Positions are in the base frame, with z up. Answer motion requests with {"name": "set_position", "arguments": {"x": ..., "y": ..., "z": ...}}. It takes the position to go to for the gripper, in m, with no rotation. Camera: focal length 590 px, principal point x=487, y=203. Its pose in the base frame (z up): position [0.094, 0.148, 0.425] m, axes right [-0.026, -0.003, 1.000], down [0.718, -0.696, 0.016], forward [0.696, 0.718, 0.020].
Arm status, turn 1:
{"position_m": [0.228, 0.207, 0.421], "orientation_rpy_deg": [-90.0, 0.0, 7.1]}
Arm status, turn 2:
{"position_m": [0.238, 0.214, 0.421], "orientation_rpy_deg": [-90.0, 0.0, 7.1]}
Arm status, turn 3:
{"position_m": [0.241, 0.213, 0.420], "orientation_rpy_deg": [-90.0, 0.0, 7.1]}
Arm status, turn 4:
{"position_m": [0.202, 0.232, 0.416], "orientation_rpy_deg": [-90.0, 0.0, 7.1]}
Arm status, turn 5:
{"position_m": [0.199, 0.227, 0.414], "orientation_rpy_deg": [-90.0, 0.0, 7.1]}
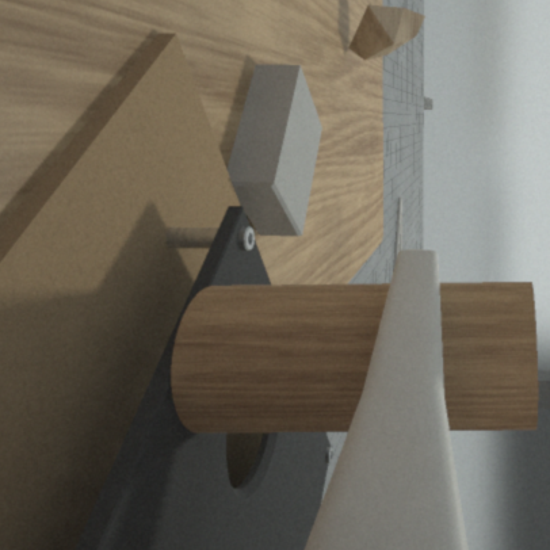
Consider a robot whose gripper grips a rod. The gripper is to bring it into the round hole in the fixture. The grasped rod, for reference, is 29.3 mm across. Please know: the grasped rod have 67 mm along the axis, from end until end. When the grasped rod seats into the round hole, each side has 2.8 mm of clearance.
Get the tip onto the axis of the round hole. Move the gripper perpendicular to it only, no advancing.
{"name": "set_position", "arguments": {"x": 0.236, "y": 0.233, "z": 0.414}}
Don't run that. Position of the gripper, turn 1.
[0.228, 0.207, 0.421]
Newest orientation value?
[-90.0, 0.0, 7.1]
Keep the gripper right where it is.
{"name": "set_position", "arguments": {"x": 0.199, "y": 0.227, "z": 0.414}}
